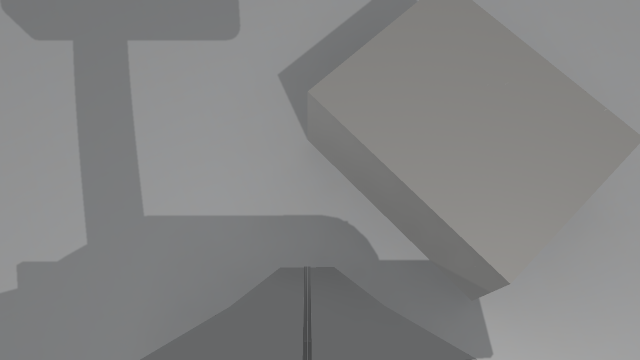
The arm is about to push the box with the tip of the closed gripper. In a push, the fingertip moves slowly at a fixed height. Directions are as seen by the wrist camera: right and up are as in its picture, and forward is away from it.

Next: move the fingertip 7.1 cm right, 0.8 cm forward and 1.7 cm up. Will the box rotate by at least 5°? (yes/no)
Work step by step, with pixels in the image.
The push goes from (307, 289) to (553, 225).
In the image, it goes mostly right.
The center of mass is at (458, 139). Projected to the push's height, it's at (452, 148).
The push's line passes below the center of mass.
Pushing right, below the center of mass, turns it counterclockwise.
Answer: yes

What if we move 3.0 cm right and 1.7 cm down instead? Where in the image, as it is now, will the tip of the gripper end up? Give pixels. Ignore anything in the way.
(417, 352)

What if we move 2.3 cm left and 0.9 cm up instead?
(223, 255)
